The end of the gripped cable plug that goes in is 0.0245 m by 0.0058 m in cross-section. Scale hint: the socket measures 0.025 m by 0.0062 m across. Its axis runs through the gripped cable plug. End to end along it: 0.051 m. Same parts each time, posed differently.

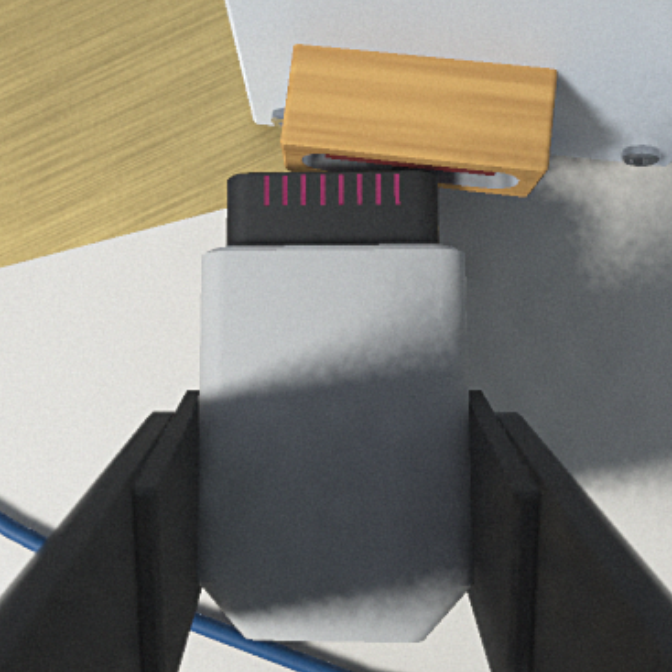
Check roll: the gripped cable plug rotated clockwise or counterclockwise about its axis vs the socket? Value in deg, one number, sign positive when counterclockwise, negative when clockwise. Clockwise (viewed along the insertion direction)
0
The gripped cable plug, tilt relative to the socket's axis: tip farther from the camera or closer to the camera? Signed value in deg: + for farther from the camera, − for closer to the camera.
0
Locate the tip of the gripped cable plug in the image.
(331, 178)
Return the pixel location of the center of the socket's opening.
(408, 171)
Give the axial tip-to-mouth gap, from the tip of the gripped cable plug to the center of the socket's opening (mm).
1.7 mm

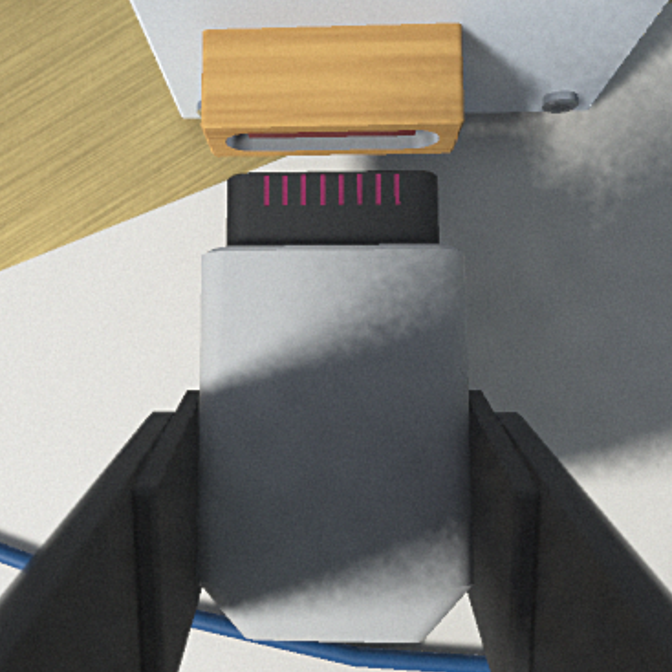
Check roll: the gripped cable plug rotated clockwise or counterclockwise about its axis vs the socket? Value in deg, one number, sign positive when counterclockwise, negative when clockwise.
0
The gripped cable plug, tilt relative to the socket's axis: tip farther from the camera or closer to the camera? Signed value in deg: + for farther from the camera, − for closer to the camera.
0
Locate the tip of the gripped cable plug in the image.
(331, 178)
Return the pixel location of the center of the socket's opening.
(331, 141)
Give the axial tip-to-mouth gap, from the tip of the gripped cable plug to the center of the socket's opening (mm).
4.5 mm

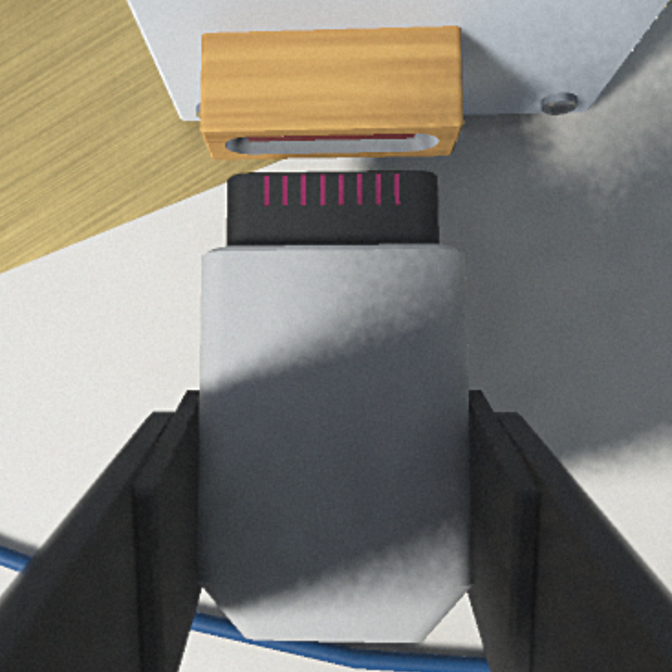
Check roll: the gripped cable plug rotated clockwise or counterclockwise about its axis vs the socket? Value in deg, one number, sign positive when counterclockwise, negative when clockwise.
0
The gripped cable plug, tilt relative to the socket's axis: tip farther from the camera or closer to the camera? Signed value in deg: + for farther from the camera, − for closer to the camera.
0
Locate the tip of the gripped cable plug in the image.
(331, 178)
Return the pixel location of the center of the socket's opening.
(330, 144)
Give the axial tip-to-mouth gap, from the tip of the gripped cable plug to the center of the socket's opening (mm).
4.1 mm

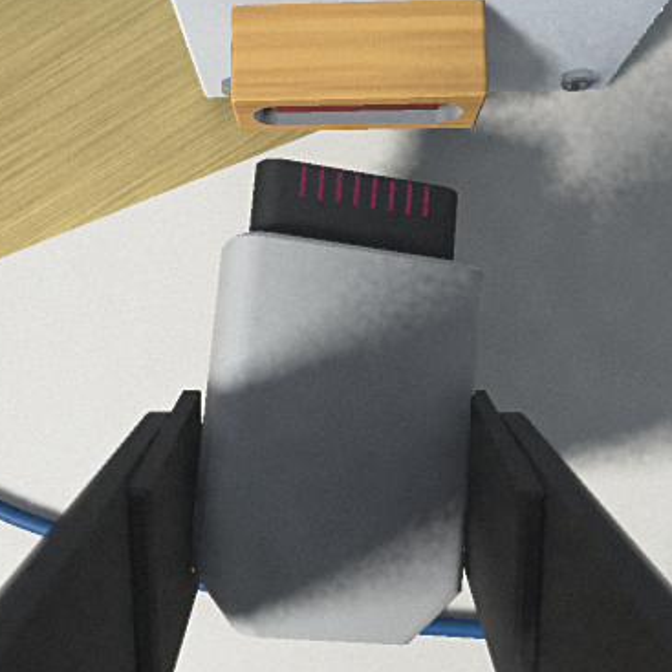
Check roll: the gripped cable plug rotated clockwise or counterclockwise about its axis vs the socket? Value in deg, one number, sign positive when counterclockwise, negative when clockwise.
-18
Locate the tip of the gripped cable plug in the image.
(358, 179)
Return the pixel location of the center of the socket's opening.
(356, 114)
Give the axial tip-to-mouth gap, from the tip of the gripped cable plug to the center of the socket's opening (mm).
8.7 mm

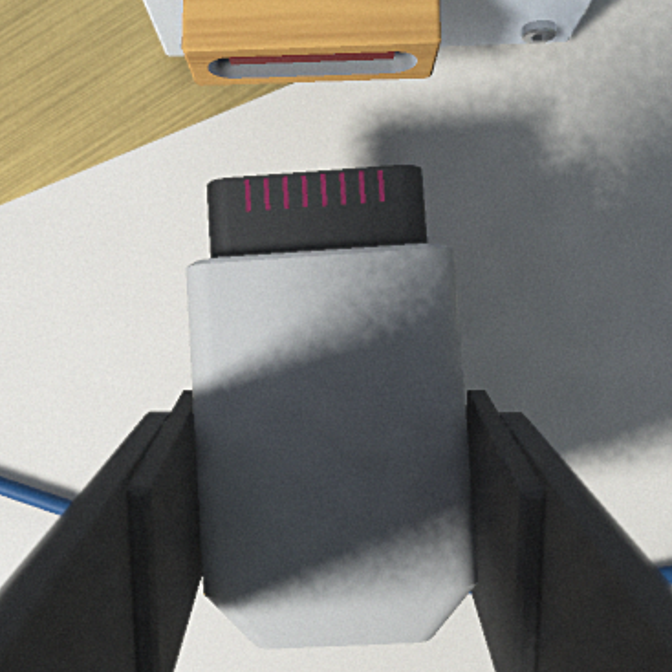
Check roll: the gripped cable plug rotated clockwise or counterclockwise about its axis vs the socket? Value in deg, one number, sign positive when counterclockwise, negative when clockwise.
0
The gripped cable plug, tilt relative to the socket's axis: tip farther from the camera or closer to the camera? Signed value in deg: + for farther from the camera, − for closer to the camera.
-4
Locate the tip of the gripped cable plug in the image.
(313, 176)
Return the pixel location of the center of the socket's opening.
(311, 65)
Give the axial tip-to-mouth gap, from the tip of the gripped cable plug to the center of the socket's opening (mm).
14.6 mm
